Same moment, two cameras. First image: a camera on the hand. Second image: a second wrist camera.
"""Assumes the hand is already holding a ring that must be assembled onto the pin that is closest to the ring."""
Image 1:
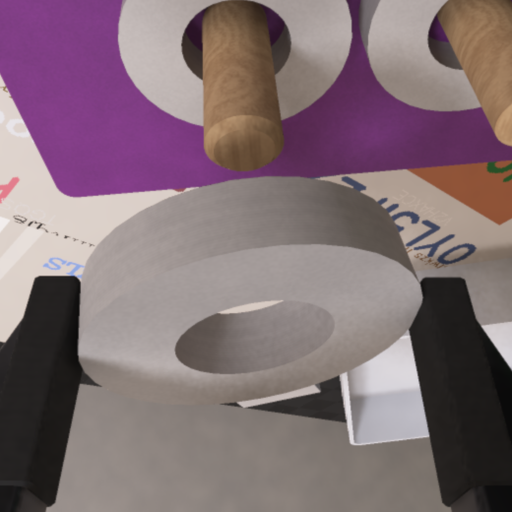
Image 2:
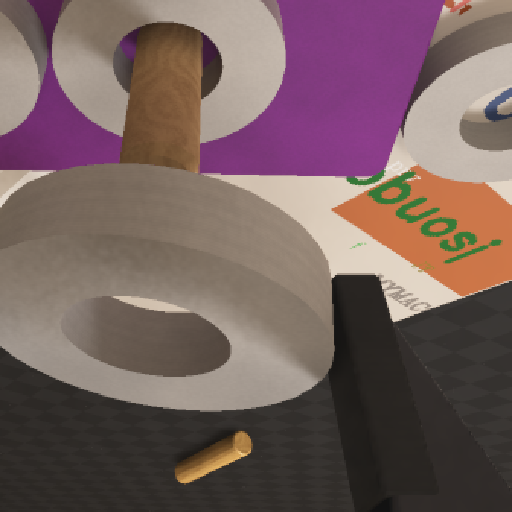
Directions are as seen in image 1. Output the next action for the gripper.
Swing the ring's back end 5.5° left, pivoting on its leading end. Shift the ring 5.6 mm toward the camera. Then slide it straight on.
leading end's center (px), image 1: (245, 277)
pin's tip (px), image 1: (244, 151)
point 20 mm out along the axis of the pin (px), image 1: (250, 231)
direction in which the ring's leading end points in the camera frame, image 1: [-0.17, -0.74, 0.66]
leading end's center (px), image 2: (157, 273)
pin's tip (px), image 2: (158, 176)
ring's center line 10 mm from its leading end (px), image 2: (146, 327)
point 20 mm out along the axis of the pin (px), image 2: (151, 258)
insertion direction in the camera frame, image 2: [0.07, -0.74, 0.67]
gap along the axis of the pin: 26.3 mm
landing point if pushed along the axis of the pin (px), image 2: (165, 159)
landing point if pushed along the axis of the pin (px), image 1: (238, 169)
